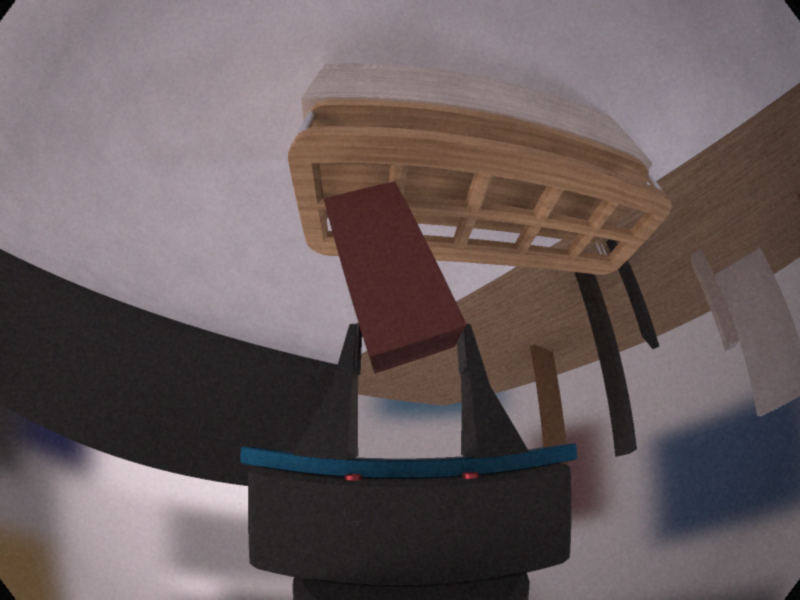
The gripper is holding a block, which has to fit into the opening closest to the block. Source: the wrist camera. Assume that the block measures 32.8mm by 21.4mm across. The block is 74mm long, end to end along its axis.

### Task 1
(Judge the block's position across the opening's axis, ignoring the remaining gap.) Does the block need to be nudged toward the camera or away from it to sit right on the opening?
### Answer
Toward it

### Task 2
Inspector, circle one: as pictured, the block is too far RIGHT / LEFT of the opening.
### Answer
Right

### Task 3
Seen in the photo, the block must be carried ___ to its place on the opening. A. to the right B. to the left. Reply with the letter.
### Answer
B

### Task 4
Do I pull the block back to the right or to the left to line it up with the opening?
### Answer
left

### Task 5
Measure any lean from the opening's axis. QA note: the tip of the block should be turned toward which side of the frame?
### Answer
Right

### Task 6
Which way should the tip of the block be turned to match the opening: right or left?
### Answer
Right

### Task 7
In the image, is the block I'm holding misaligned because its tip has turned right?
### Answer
No

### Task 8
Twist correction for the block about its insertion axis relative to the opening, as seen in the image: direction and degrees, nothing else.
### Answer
clockwise 5°

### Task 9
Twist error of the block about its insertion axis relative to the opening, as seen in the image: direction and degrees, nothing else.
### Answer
counterclockwise 5°
